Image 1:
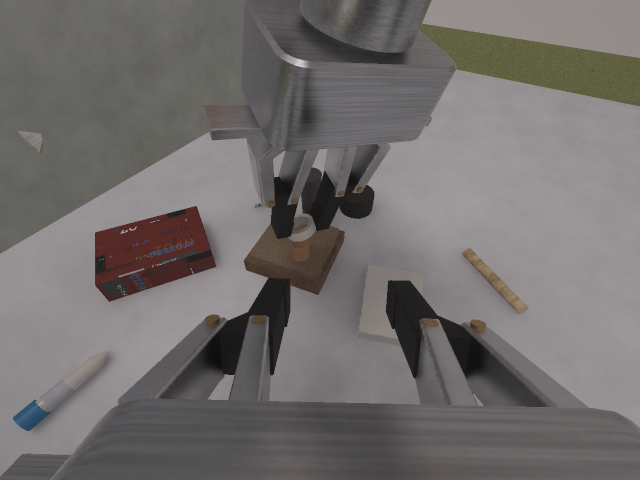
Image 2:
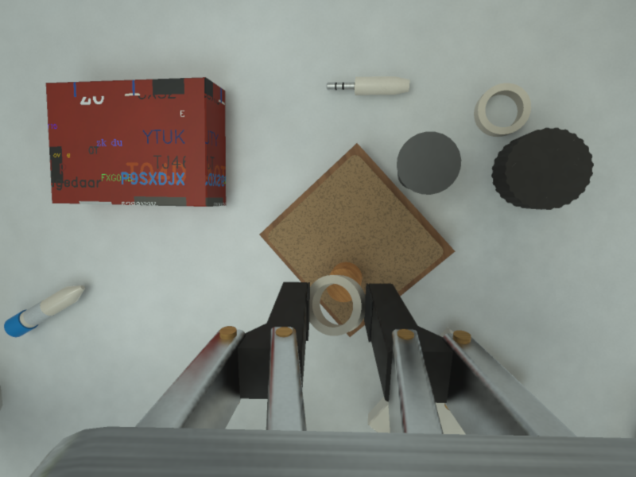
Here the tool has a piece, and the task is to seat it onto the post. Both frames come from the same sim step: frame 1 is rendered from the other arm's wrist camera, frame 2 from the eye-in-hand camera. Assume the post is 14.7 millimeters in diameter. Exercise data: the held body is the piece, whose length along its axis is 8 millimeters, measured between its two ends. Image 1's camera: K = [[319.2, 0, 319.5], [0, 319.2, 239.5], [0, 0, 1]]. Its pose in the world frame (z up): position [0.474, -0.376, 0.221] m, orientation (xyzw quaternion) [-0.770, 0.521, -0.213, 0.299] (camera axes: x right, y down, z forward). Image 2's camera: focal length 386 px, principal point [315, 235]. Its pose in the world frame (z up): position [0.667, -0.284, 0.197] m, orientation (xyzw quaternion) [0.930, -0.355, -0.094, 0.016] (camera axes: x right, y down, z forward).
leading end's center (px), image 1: [301, 231]
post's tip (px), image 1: [300, 241]
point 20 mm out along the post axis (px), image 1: [299, 222]
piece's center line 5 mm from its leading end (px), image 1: [299, 226]
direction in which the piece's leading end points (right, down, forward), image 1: [0.27, 0.71, 0.66]
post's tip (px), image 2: [343, 285]
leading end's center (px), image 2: [339, 303]
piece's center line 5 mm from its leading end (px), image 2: [334, 304]
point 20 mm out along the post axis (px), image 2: [338, 297]
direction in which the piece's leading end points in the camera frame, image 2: [0.38, 0.10, 0.92]
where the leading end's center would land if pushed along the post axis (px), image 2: [342, 294]
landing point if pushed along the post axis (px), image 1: [302, 244]
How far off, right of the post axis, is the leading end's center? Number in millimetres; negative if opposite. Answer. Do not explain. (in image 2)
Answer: -0.1
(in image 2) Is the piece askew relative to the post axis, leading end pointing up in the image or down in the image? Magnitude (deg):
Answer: 10.7 degrees down
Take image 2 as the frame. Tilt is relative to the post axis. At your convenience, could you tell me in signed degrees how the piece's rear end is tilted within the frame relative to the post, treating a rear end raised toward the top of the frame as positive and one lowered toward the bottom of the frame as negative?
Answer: +10.7°
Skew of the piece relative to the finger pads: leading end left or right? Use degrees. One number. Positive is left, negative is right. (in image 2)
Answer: -21.7
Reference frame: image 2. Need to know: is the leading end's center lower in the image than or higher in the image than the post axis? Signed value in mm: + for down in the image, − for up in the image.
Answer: 3.9
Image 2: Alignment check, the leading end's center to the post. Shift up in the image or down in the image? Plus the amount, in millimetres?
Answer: 3.9 mm up
